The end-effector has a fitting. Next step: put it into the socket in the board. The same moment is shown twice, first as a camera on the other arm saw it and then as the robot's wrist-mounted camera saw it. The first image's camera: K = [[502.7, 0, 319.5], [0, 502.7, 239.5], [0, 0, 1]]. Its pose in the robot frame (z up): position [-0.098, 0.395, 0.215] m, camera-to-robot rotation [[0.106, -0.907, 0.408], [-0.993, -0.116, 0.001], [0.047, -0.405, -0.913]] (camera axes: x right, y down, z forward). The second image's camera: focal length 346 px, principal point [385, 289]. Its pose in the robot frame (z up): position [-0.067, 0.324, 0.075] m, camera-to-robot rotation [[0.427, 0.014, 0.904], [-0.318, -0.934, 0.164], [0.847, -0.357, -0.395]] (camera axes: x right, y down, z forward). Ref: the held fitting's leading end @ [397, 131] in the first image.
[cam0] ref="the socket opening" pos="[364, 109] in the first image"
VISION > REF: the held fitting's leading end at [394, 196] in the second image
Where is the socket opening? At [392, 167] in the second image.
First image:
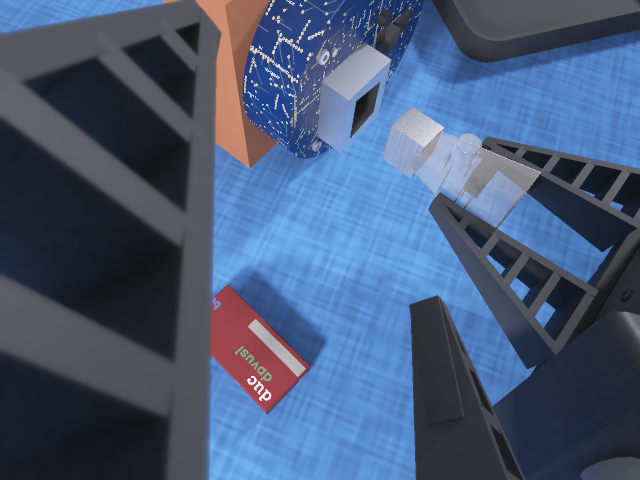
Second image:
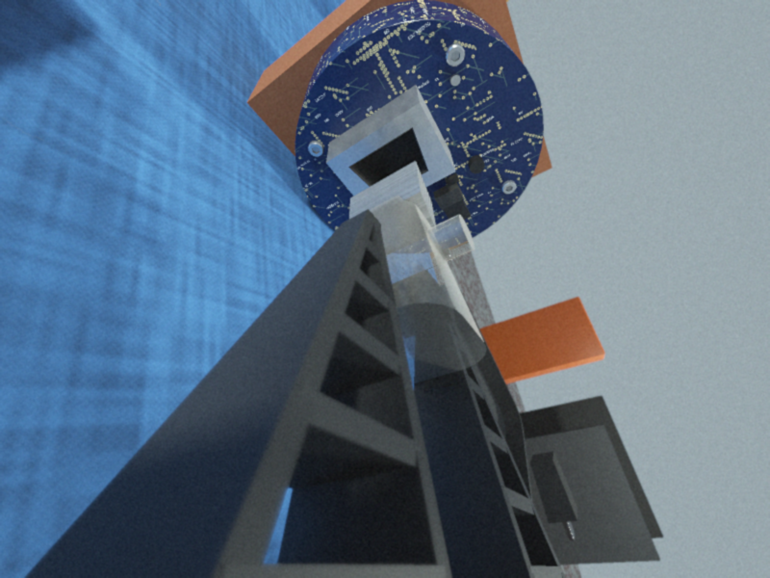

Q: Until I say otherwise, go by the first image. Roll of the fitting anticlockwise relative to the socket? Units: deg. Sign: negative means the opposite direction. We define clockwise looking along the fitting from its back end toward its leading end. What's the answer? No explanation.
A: 0
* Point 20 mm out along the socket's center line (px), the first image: [402, 135]
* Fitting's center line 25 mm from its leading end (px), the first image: [446, 165]
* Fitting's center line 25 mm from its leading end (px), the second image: [398, 251]
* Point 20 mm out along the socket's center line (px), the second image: [394, 202]
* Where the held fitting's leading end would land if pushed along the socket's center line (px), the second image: [392, 167]
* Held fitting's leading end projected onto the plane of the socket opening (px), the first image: [364, 109]

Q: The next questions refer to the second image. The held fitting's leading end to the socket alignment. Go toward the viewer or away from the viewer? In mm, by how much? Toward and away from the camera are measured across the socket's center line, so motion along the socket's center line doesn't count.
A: 0.0 mm
